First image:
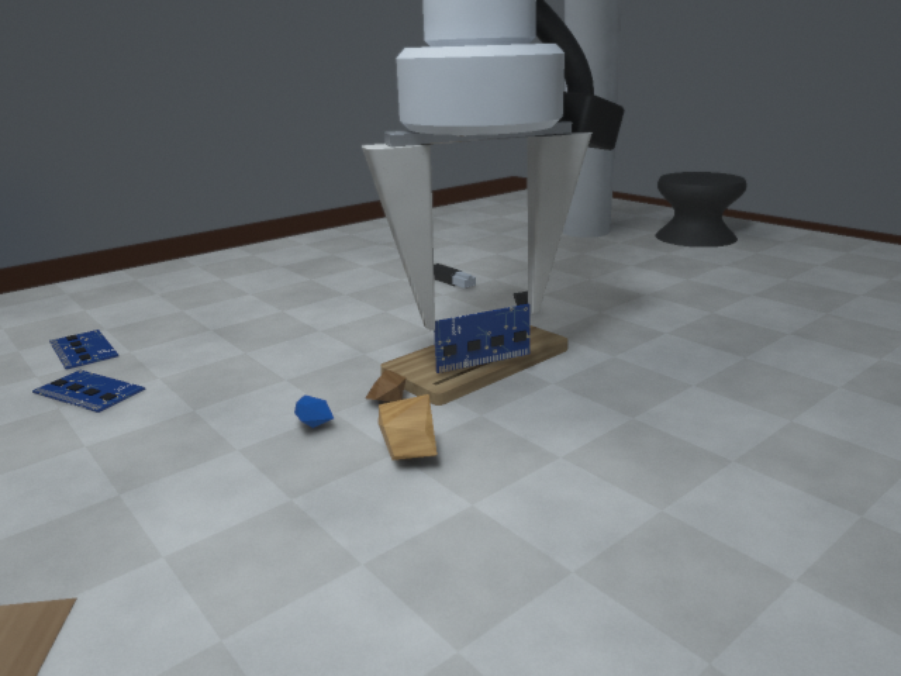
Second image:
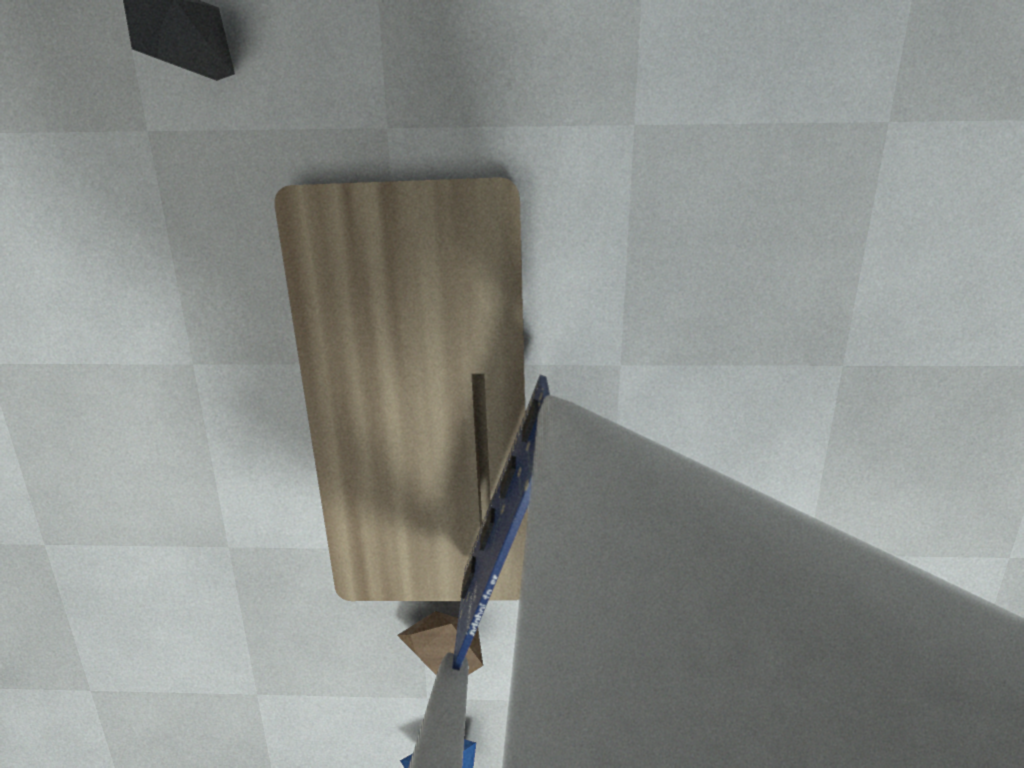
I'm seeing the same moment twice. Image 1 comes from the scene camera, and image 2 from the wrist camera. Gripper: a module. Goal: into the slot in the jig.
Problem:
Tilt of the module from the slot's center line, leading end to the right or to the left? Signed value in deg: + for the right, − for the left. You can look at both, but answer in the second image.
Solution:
-2.0

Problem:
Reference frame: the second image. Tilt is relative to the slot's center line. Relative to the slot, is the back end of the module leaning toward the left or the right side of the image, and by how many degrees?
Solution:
Toward the right side, 2.0 degrees

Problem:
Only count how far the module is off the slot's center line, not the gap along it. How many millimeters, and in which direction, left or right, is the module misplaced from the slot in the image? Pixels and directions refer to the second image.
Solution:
5 mm, right

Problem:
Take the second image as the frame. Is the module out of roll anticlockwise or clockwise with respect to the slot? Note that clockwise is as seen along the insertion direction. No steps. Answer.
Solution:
clockwise

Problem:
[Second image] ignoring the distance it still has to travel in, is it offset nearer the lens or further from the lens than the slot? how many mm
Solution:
nearer the lens, 4 mm

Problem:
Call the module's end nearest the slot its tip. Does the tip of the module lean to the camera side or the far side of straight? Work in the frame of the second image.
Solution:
It leans to the camera side, by 2.0°.

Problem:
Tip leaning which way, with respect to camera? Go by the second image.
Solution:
Toward the camera.

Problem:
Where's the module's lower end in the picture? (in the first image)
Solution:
[483, 363]

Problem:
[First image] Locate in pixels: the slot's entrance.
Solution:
[473, 368]

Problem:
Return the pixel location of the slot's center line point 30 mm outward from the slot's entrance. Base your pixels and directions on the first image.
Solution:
[472, 318]

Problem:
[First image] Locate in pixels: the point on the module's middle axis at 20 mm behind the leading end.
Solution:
[483, 330]

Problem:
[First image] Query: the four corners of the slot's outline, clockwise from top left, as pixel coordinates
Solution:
[432, 383], [507, 353], [511, 354], [436, 385]

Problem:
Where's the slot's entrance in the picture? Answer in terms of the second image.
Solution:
[483, 483]

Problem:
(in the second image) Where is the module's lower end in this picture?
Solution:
[502, 478]

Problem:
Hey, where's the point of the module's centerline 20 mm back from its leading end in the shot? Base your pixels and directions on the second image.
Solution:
[501, 527]

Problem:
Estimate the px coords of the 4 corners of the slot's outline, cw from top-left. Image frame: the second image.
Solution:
[471, 373], [484, 373], [494, 579], [483, 579]

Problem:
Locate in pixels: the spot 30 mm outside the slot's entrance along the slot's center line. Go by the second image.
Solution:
[471, 556]

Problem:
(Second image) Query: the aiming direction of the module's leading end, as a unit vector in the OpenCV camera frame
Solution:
[0.00, -0.33, 0.94]

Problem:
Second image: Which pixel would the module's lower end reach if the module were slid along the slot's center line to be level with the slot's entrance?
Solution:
[503, 470]

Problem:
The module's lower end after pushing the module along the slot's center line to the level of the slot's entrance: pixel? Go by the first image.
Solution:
[483, 369]

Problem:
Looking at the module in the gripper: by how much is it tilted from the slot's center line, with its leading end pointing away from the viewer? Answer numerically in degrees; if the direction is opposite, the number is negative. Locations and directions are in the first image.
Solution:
2.8

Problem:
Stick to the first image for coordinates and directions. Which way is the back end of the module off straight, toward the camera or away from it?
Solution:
Toward the camera, by 2.8°.
